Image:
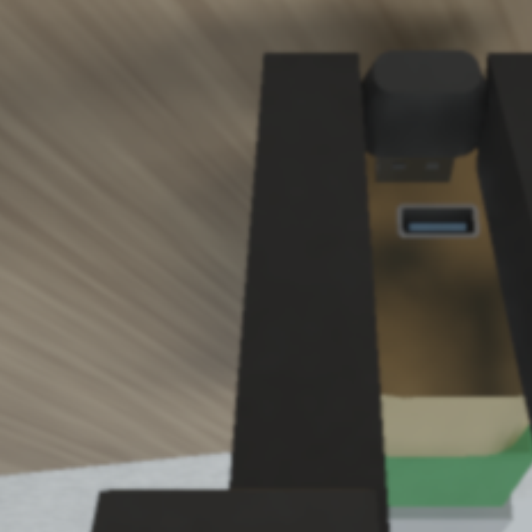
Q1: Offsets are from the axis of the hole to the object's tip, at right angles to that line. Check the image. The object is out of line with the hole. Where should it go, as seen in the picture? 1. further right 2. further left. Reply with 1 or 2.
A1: 1
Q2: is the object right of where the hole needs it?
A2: no
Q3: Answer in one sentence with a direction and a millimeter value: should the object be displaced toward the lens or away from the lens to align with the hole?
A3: It should be displaced 1.2 mm toward the lens.
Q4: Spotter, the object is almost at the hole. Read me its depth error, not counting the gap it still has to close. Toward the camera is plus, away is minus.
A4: -1.2 mm
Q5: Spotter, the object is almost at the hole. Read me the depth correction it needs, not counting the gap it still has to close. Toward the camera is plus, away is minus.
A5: +1.2 mm
